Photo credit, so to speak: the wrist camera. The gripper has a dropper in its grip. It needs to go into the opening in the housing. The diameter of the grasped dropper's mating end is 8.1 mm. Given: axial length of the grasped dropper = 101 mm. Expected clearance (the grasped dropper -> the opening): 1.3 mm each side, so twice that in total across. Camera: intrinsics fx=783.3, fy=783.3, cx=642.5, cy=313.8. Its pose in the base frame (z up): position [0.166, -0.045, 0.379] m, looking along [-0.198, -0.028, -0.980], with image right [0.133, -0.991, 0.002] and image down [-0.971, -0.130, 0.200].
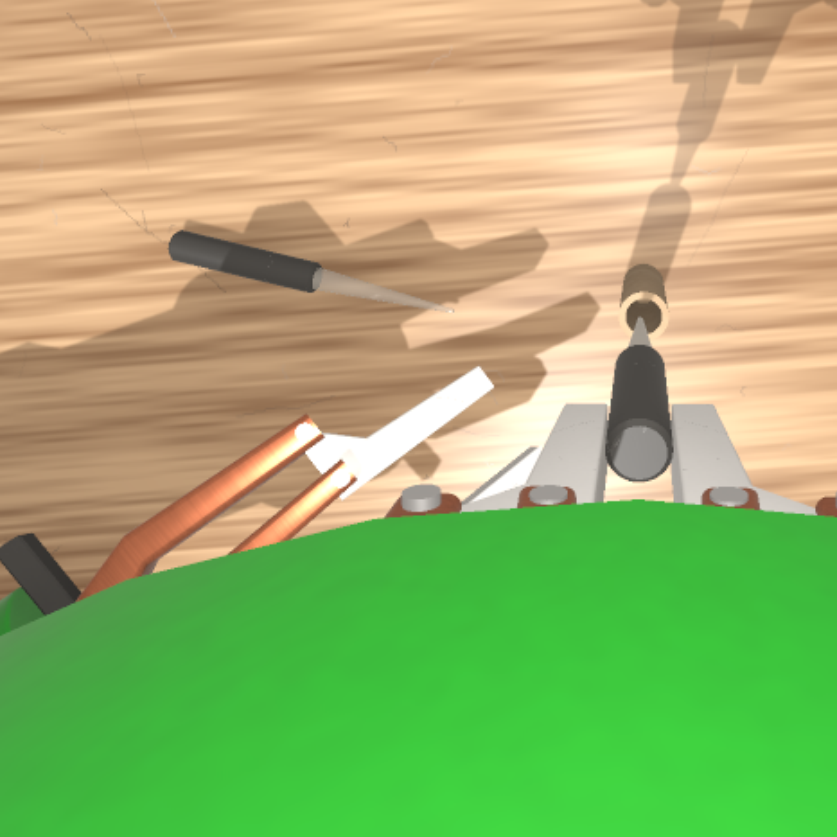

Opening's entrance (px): [643, 316]
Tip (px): [640, 319]
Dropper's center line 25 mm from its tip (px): [640, 340]
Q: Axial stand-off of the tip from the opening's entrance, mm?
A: Hard to tell from nearly end-on: probably 0 to 16 mm. A look from the side would settle it.
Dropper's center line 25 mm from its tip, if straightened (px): [640, 339]
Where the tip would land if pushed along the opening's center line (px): [640, 318]
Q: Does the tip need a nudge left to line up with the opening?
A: No
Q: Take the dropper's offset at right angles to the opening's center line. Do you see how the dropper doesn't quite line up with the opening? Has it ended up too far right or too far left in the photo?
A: It's ended up too far left.
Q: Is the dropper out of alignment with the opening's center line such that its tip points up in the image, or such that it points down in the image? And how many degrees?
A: Up, 1°
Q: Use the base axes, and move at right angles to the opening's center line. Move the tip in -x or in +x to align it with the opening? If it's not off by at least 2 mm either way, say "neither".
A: neither
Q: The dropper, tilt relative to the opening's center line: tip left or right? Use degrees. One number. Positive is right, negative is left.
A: 0
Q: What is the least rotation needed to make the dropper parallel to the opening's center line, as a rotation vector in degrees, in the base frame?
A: [0, 1, 0]
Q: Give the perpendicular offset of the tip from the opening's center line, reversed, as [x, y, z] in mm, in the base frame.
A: [0.6, -1.0, 0.0]
